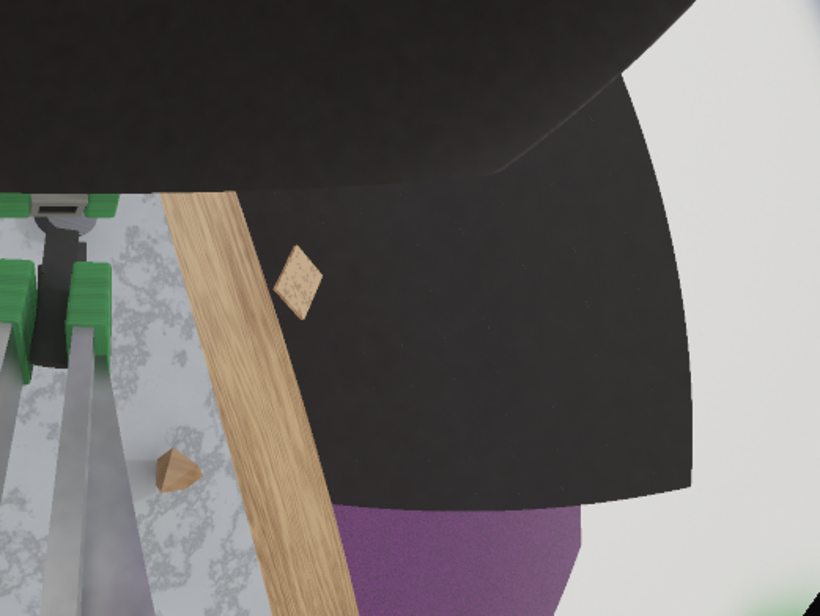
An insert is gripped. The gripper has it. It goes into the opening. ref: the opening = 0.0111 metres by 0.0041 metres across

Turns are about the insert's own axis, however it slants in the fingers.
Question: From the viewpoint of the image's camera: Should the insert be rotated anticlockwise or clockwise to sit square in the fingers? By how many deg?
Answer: 11.8 degrees anticlockwise
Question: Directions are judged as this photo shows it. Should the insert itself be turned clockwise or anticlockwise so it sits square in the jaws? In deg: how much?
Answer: 11.8 degrees anticlockwise
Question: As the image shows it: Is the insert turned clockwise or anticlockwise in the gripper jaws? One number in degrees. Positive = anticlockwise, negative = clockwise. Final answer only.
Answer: -11.8
